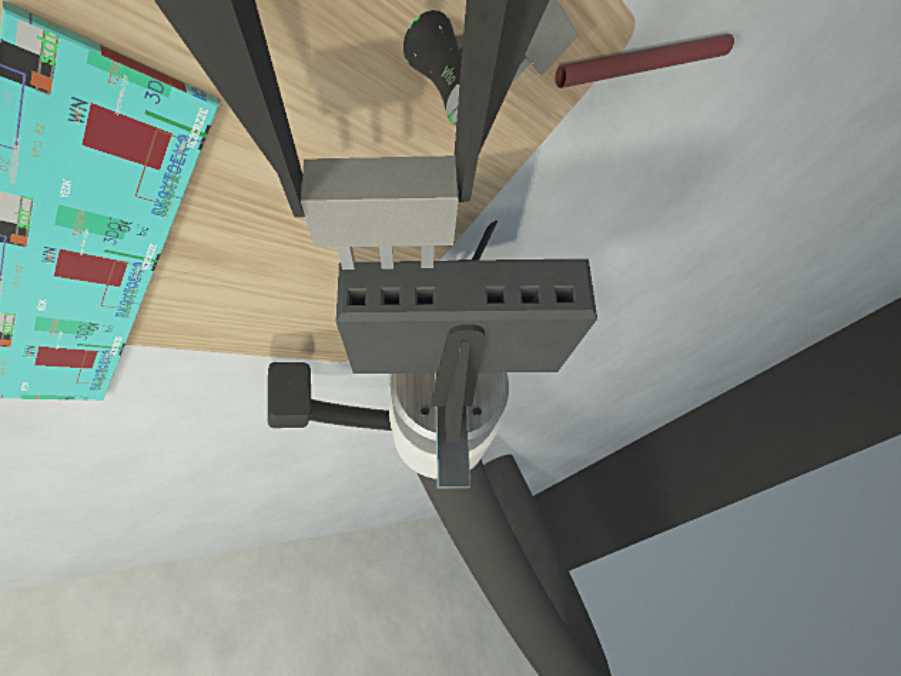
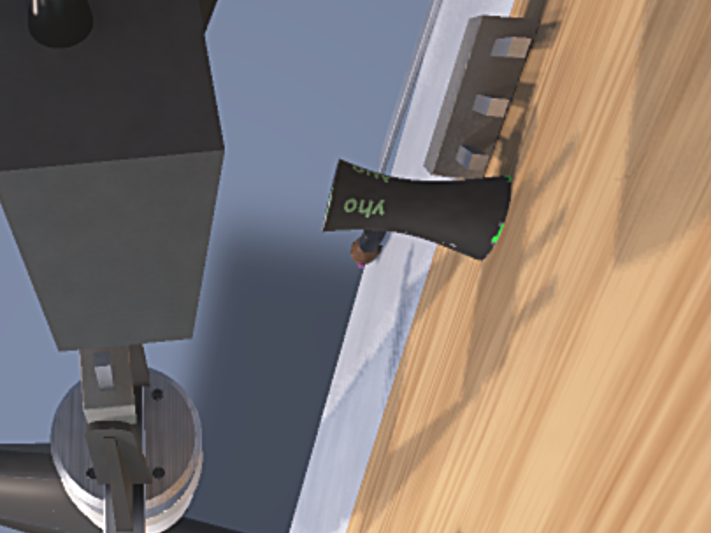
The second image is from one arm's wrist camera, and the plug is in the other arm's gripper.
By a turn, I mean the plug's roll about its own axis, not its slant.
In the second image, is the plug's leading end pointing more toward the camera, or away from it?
toward
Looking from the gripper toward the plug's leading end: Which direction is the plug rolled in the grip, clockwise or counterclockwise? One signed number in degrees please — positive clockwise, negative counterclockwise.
5.3
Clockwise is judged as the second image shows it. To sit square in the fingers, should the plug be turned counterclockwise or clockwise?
clockwise
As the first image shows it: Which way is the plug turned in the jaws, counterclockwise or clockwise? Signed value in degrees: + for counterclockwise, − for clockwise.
-5.3
